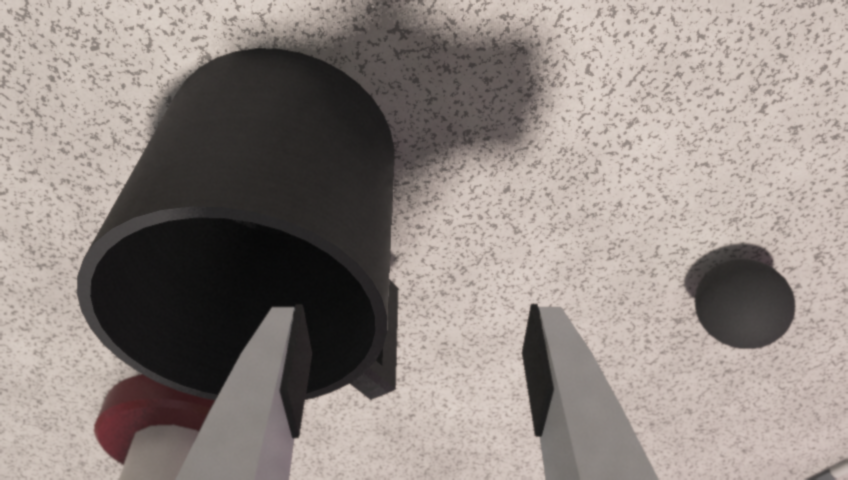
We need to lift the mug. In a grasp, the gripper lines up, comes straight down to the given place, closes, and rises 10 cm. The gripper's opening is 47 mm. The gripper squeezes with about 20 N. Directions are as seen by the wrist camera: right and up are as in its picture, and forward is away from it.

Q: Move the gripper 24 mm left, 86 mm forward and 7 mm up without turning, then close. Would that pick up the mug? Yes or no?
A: Yes

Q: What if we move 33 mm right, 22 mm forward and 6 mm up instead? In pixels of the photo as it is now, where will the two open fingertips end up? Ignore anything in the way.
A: (456, 291) and (643, 290)

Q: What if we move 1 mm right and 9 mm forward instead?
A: (317, 323) and (521, 322)

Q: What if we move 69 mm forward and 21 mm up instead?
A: (347, 233) and (491, 232)

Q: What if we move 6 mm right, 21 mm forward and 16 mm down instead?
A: (347, 380) and (535, 379)

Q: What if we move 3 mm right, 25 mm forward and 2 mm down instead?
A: (336, 324) and (520, 323)

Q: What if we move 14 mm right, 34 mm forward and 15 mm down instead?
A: (382, 368) and (555, 367)
